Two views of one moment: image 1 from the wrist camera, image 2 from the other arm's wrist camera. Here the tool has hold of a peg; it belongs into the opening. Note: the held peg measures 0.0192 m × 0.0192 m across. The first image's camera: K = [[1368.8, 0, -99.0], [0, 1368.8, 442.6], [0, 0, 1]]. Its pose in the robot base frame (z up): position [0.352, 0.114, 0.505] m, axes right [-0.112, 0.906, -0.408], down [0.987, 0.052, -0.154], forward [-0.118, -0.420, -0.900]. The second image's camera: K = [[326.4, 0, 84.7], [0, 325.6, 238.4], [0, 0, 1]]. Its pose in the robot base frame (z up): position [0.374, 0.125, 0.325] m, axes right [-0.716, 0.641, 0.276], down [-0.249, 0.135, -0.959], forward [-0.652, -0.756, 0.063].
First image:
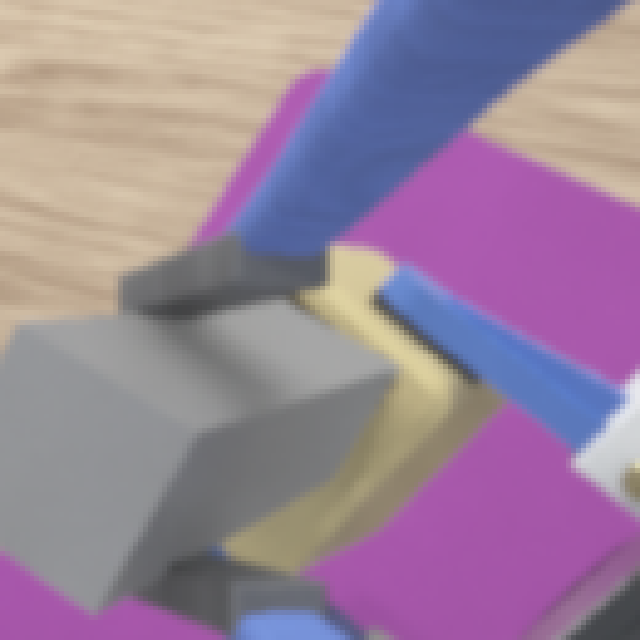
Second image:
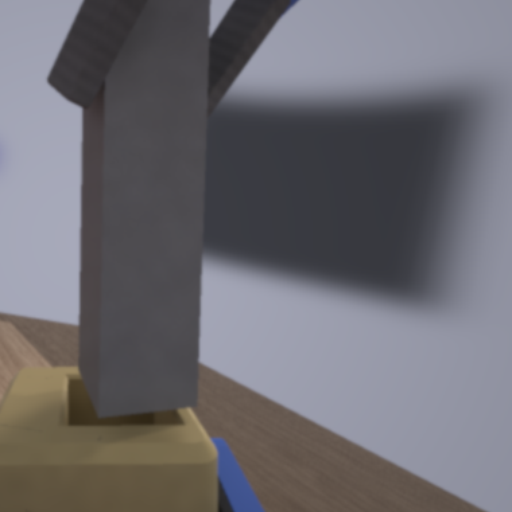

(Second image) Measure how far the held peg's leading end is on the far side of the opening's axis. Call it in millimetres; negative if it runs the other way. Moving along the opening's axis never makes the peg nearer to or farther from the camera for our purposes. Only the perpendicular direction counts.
-2.8
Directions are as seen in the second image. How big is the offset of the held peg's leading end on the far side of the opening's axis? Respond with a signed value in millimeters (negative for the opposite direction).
-2.8
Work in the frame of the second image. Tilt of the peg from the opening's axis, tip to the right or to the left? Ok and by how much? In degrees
left, 1 deg
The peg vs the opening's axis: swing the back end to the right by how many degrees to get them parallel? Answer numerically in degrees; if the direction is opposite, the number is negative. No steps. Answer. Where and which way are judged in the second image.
-1
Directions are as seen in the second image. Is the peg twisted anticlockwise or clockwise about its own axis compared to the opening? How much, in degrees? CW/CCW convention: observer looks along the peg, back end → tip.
anticlockwise, 12 deg
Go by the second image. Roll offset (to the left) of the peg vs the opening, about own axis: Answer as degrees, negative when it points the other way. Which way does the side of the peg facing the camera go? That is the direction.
-12
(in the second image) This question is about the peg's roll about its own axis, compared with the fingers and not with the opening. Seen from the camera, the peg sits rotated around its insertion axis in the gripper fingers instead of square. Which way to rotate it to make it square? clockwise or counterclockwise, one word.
counterclockwise
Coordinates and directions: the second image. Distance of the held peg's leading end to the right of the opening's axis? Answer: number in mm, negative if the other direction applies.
+3.4
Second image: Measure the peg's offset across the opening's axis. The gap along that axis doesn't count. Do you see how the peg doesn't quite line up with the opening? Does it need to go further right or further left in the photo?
It needs to go further left.
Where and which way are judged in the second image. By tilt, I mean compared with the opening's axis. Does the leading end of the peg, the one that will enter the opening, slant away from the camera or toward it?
away
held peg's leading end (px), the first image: (308, 390)
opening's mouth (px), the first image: (285, 389)
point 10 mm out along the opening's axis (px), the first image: (263, 393)
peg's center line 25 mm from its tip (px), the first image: (260, 405)
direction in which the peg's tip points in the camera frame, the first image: [0.50, -0.11, 0.86]
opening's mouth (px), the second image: (115, 395)
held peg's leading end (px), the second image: (131, 386)
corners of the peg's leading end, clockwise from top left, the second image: (78, 369), (155, 363), (197, 406), (98, 417)
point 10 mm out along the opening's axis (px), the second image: (115, 350)
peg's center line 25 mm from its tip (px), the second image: (134, 269)
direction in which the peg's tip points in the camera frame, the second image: [-0.02, 1.00, 0.04]
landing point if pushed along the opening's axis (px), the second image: (131, 402)
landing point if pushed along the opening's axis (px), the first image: (315, 389)
